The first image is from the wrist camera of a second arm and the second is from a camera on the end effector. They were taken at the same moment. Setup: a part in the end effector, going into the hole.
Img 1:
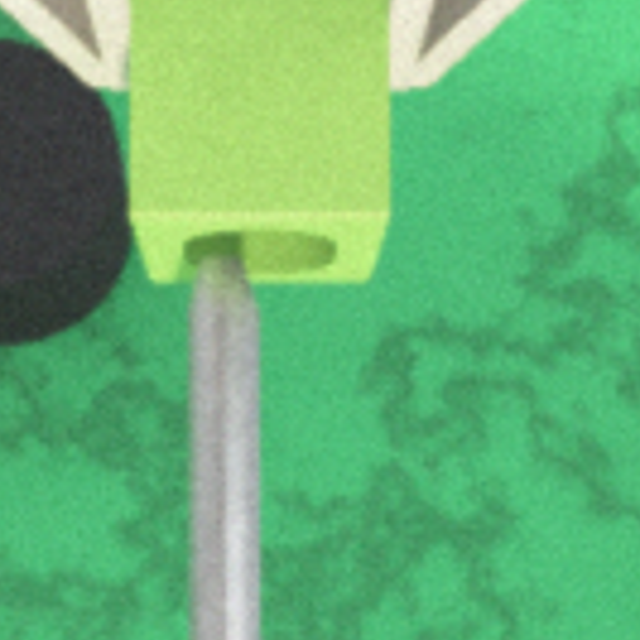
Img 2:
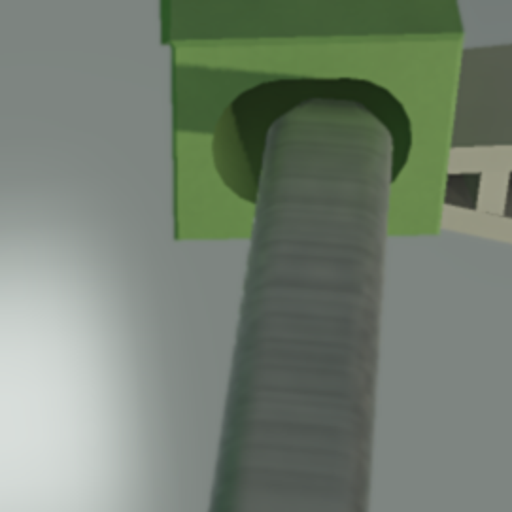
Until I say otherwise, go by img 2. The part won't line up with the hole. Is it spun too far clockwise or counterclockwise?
It's spun 2.3° too far clockwise.
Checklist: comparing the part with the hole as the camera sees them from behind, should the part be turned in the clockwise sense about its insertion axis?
No
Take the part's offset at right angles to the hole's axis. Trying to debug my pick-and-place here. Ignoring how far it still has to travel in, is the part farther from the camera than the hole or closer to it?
Closer
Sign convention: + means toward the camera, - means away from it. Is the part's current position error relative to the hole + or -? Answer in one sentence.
The error is +.
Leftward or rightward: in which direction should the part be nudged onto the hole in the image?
Leftward
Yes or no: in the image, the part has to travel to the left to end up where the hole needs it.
Yes
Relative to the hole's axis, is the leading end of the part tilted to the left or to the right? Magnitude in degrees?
right, 6.7°
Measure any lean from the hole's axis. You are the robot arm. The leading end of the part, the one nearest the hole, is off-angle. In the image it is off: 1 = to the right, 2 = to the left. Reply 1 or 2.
1
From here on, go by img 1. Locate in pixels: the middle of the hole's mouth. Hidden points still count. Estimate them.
(259, 253)
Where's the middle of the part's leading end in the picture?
(221, 260)
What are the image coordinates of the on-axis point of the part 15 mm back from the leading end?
(223, 460)
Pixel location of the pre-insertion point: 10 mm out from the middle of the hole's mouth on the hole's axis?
(259, 383)
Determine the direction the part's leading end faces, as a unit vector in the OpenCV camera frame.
[-0.01, -1.00, 0.02]
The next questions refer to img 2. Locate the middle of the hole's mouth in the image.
(311, 145)
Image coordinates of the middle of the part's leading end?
(331, 117)
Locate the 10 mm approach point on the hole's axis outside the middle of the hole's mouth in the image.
(318, 213)
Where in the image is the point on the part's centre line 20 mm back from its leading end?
(315, 264)
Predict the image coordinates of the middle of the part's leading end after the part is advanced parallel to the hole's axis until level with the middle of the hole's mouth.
(331, 112)
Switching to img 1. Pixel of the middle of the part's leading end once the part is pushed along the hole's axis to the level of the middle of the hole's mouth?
(221, 249)
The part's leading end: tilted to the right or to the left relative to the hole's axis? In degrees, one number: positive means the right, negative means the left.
-0.5
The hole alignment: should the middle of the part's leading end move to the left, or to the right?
right
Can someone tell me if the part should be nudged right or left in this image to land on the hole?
It should be nudged right.
